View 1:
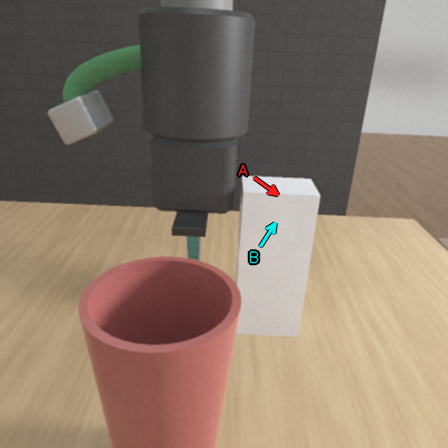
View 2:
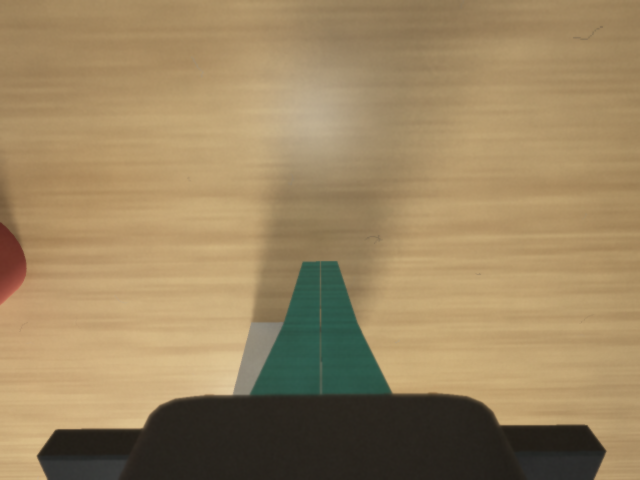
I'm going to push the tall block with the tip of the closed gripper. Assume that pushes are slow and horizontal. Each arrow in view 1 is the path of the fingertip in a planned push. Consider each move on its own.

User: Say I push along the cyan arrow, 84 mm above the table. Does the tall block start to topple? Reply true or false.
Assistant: true

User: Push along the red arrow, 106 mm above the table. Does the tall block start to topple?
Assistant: Yes
